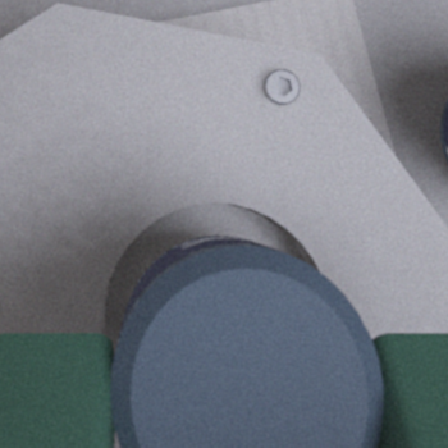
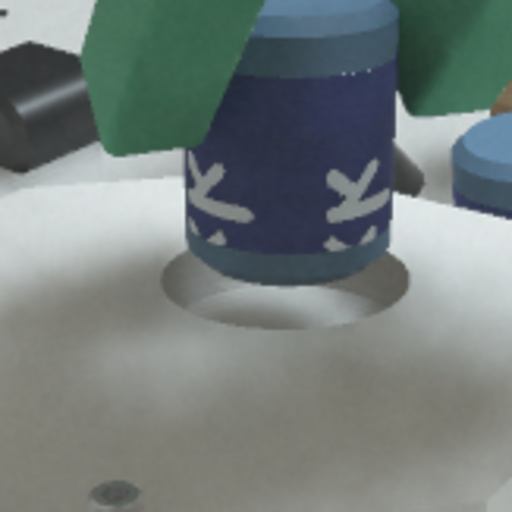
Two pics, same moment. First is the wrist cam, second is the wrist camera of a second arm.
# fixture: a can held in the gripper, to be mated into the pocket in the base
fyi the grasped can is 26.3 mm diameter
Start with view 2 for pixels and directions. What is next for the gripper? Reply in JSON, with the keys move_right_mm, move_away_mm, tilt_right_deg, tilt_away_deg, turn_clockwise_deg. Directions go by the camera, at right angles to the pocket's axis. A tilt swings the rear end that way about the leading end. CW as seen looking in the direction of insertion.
{"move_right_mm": -0.4, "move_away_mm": 1.1, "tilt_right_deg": 0, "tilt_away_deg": 0, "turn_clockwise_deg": 0}
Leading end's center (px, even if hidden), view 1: (219, 336)
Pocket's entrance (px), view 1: (217, 323)
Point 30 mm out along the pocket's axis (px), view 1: (241, 363)
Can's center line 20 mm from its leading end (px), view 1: (234, 365)
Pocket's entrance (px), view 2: (285, 276)
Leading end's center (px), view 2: (288, 251)
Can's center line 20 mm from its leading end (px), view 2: (289, 102)
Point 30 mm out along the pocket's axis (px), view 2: (287, 52)
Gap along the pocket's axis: 4 mm
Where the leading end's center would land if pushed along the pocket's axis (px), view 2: (288, 279)
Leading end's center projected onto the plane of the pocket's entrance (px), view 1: (217, 332)
